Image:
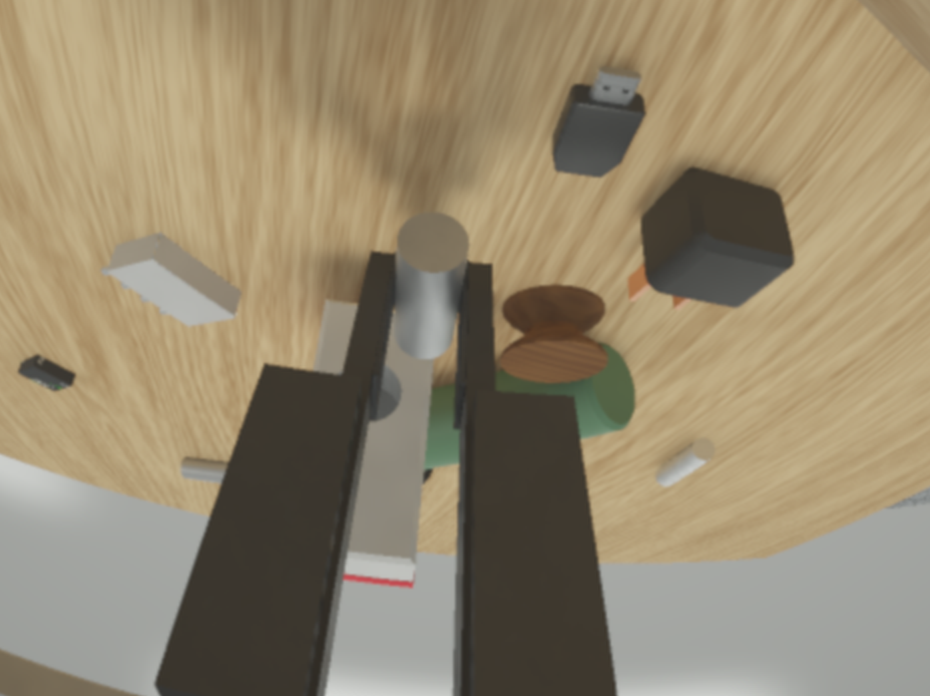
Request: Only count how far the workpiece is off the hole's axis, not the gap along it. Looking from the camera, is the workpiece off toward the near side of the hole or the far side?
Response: Far side
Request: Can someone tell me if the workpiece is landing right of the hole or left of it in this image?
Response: It's landing right of it.
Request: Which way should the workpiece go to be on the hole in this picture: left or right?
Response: left
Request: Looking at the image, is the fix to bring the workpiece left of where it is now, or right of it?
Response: The fix is to bring it left.
